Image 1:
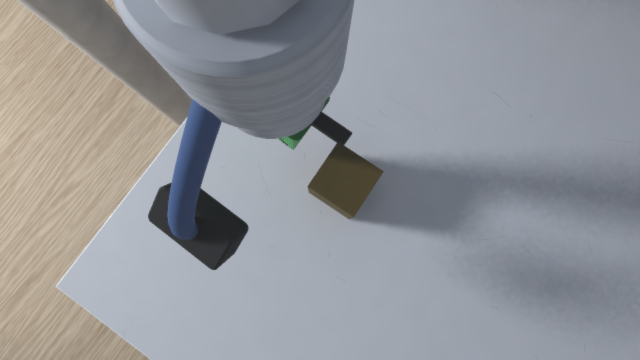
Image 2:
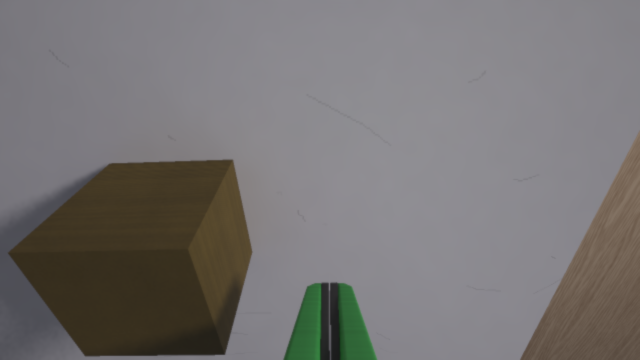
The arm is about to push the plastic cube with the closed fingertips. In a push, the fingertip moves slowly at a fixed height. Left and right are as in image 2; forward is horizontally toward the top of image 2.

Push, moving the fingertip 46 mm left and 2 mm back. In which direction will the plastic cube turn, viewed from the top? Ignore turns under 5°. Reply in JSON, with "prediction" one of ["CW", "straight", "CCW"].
{"prediction": "straight"}
